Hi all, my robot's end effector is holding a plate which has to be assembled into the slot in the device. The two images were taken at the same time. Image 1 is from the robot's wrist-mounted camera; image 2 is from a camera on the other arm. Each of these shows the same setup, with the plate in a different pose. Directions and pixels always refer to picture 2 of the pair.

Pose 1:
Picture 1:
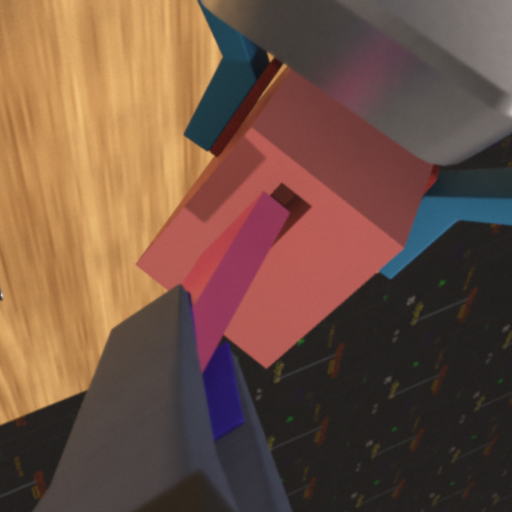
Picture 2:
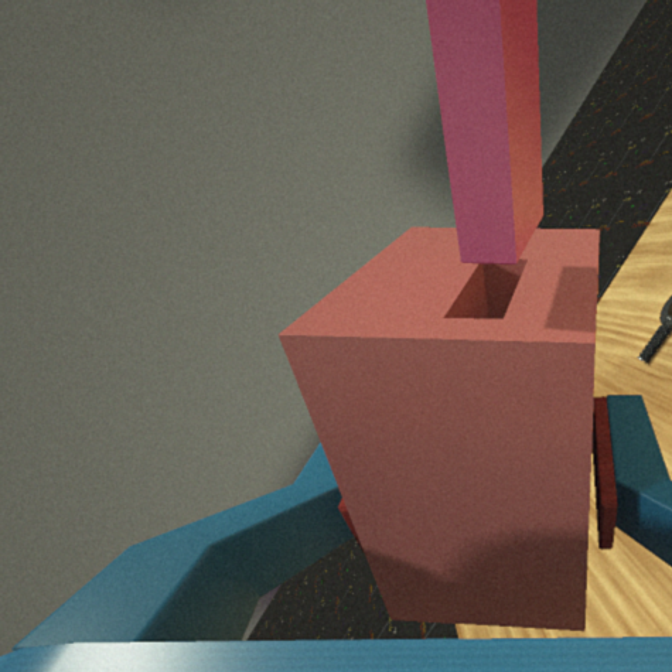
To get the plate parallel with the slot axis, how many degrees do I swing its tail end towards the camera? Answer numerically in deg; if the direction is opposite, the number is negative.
0
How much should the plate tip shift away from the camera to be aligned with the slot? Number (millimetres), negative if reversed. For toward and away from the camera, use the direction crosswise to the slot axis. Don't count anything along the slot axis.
2
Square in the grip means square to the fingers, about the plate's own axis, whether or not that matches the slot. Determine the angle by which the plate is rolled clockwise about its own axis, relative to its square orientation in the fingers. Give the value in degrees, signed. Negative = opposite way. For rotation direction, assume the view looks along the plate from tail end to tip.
-18

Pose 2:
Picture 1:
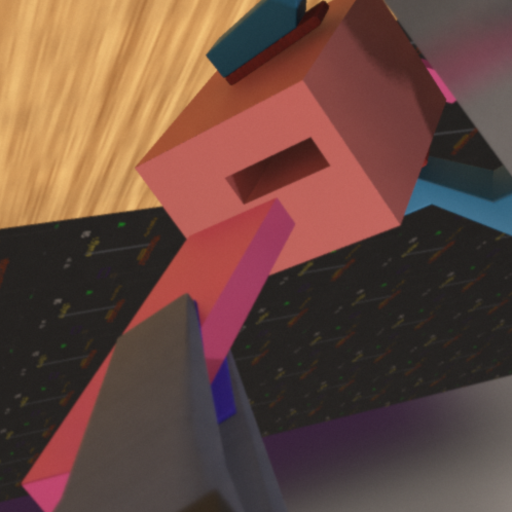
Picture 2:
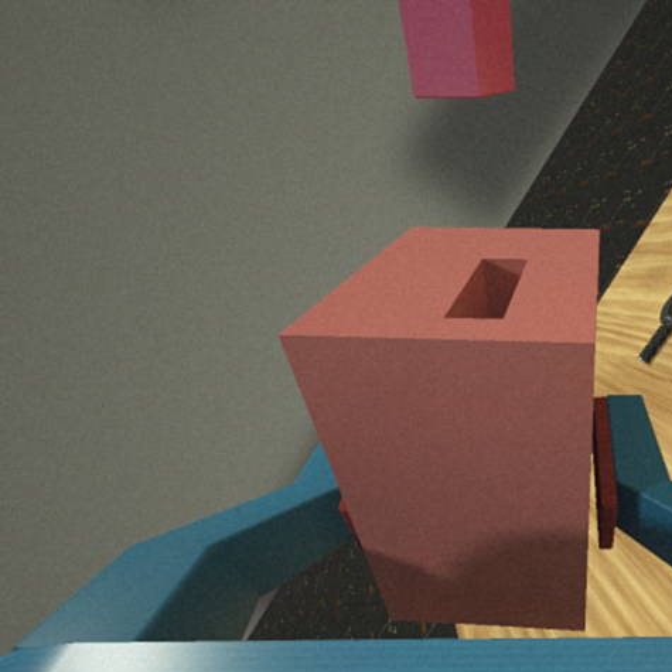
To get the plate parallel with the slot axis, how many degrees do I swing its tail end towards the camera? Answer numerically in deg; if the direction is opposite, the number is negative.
0
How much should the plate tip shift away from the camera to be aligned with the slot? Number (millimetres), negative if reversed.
0
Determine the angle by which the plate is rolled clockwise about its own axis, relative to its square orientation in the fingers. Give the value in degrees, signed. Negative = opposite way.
0

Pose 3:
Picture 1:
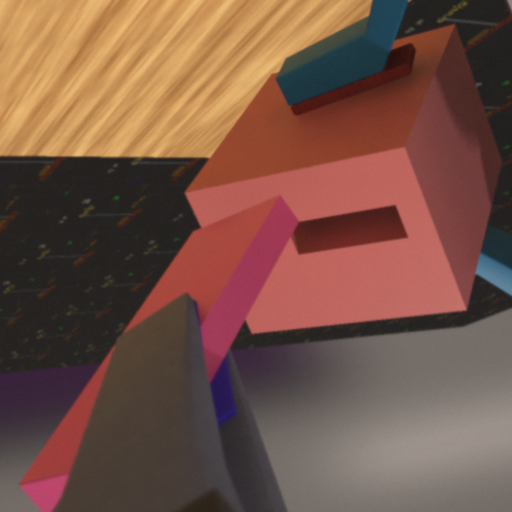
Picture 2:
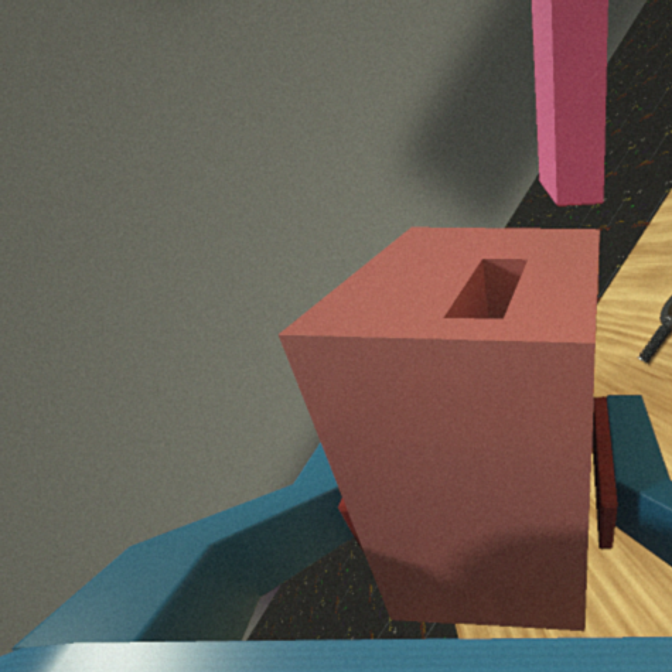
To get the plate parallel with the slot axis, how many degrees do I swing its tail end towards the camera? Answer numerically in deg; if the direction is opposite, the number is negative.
2
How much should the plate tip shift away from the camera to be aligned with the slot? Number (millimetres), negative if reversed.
-12
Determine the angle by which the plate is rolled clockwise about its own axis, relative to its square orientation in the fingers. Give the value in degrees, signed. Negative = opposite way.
0

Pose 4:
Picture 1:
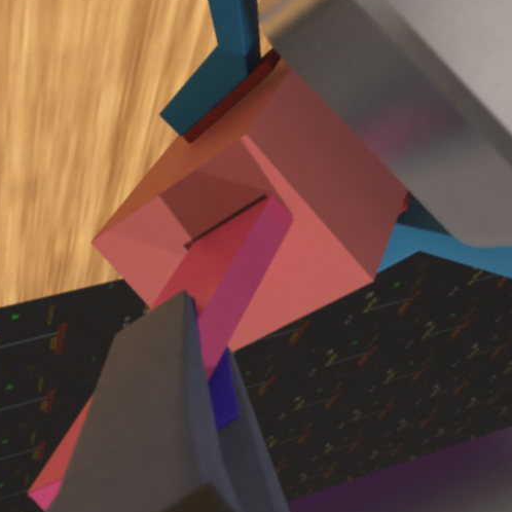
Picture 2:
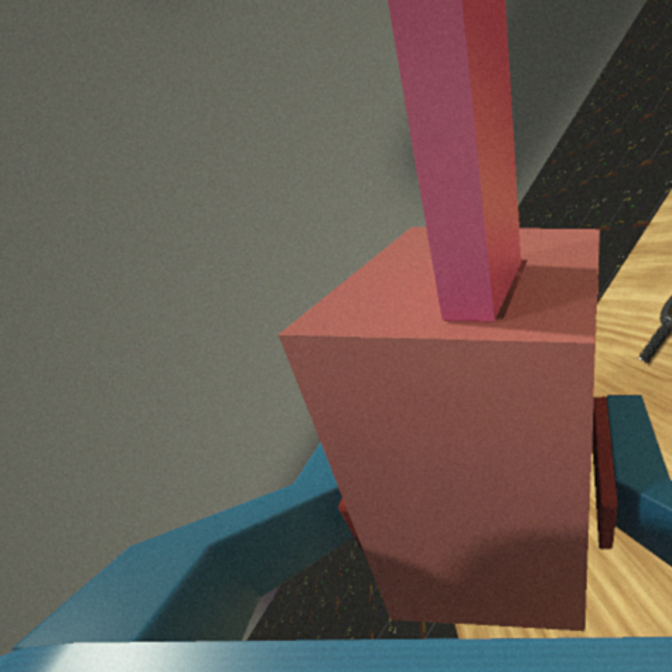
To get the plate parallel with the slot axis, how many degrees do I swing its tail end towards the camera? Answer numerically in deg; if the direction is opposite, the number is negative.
0
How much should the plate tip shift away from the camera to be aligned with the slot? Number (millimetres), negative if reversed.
2
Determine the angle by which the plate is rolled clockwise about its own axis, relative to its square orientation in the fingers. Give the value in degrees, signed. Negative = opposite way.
-7
